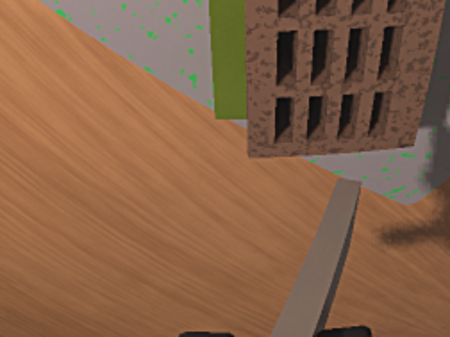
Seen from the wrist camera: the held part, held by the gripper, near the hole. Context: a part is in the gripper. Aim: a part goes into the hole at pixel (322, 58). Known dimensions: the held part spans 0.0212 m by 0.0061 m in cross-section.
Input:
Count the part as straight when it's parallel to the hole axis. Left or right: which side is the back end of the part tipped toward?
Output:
Left

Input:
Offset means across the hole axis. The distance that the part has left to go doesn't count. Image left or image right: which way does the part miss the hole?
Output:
Image left

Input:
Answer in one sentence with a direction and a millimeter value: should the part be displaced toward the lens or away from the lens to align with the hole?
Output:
It should be displaced 16.1 mm toward the lens.

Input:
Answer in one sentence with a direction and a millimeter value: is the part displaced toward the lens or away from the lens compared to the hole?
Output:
It is displaced 16.1 mm away from the lens.

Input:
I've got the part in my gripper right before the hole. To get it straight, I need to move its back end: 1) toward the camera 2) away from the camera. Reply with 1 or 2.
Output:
2

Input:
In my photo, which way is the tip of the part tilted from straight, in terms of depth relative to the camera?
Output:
Away from the camera
